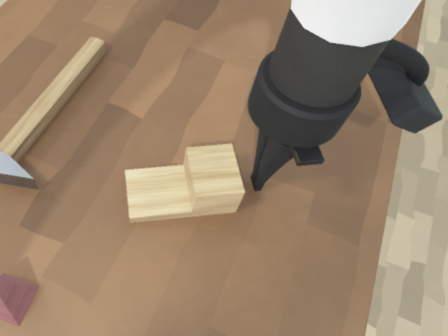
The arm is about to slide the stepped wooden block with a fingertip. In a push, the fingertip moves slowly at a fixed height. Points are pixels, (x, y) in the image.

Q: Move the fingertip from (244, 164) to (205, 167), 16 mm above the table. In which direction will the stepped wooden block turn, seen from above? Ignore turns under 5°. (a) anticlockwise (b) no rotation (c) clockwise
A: a

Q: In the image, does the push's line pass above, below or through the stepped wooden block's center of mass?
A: Above it

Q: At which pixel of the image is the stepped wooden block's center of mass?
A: (197, 183)

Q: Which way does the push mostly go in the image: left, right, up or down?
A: left
